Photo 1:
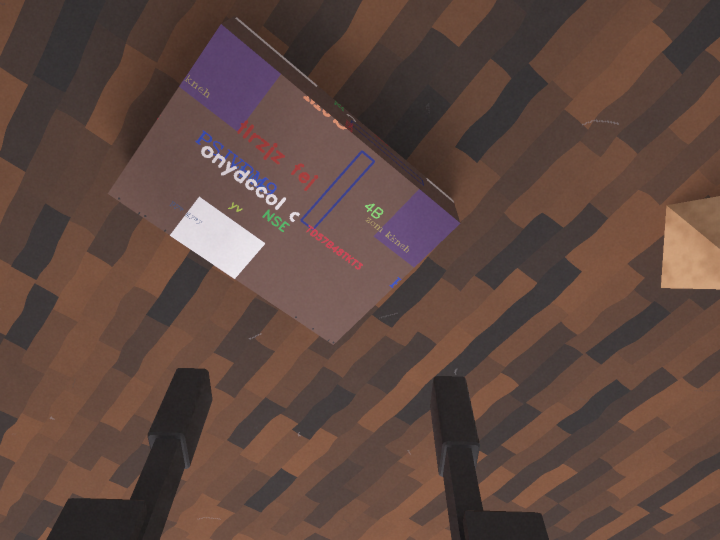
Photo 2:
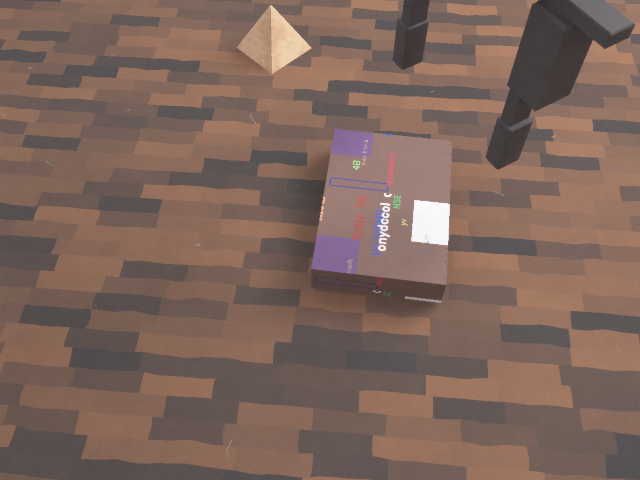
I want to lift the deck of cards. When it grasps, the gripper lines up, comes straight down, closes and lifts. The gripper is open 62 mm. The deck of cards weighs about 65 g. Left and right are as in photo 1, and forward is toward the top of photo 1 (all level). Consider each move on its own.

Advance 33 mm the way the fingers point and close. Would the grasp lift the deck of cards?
No

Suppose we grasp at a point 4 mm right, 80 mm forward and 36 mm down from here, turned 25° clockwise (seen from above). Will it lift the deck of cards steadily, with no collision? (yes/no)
no
